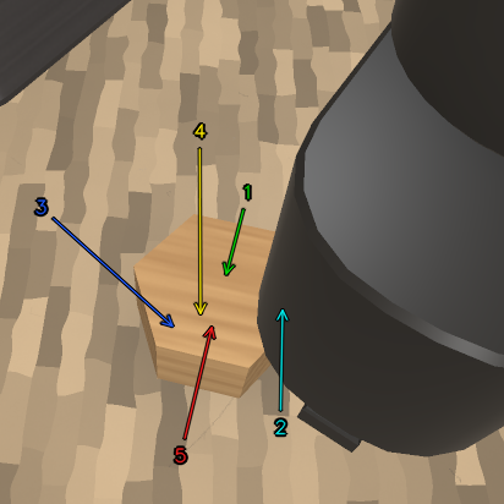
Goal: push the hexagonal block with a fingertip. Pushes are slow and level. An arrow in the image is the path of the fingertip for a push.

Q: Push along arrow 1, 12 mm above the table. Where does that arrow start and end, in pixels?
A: From [243, 209] to [226, 273]

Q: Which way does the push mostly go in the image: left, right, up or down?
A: down

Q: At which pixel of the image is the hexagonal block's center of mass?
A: [216, 305]

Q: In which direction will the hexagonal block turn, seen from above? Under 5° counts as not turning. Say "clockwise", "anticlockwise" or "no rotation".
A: no rotation
